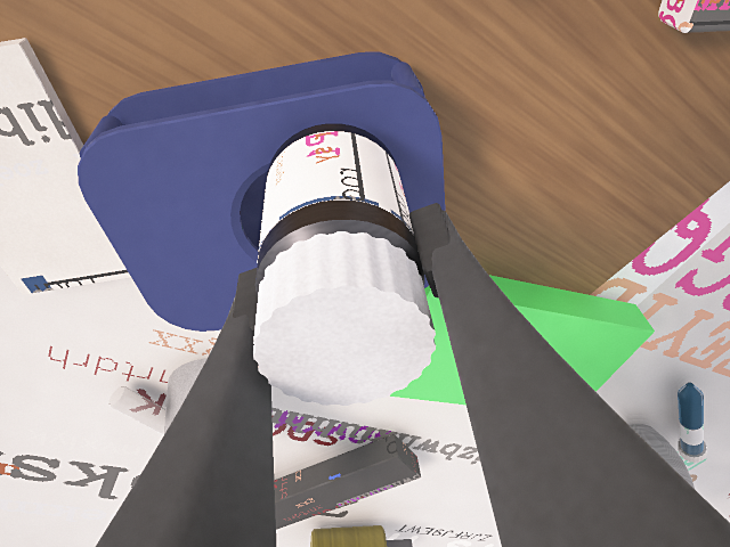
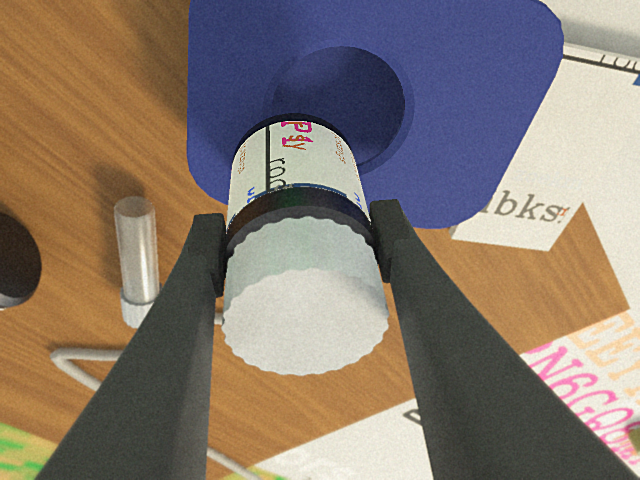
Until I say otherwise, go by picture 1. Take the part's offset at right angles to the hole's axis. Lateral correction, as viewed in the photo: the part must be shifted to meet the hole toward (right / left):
Left
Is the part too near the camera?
Yes
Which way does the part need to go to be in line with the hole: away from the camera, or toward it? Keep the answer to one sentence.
It needs to go away from the camera.
